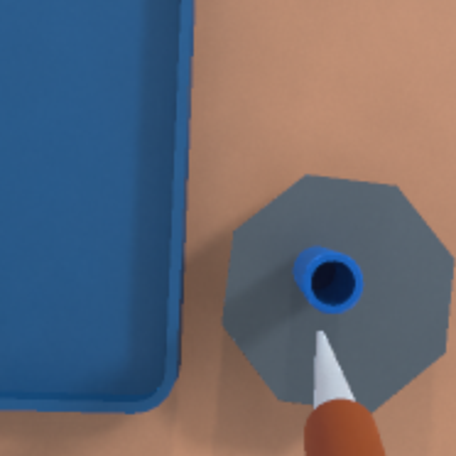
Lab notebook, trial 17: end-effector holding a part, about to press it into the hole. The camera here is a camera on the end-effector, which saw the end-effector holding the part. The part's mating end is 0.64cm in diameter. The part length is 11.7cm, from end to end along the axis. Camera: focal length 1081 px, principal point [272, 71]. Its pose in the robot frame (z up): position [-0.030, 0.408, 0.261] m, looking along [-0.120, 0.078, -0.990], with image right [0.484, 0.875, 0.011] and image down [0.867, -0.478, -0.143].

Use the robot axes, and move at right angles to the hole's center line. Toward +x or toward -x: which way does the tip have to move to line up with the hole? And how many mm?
-x, 5.7 mm

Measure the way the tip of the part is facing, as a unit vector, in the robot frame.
[-0.11, 0.07, -0.99]

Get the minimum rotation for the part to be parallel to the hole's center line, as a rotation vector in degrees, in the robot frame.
[-4, -6, 0]

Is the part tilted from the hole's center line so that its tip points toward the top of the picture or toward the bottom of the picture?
Up

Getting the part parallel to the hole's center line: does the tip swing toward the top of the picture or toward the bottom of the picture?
Down

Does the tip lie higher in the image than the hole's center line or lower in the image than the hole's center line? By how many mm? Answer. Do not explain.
Lower, 7.9 mm

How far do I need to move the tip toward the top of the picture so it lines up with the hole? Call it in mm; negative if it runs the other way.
+7.9

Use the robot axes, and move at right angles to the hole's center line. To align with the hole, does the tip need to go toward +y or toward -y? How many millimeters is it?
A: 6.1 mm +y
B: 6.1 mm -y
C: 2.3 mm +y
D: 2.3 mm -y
A

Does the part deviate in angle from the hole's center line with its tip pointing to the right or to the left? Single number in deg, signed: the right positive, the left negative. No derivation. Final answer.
+0.5

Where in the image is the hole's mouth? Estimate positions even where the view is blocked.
[333, 283]

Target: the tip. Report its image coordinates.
[320, 334]

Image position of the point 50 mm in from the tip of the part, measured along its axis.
[340, 434]

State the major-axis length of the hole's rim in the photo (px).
45 px

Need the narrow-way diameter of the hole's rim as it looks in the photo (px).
44 px

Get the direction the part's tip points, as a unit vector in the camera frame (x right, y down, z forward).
[0.00, 0.01, 1.00]

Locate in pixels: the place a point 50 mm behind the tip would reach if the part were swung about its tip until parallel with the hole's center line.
[343, 376]

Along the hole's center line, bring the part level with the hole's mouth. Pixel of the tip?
[318, 330]

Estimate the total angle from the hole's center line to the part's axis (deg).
7.7°
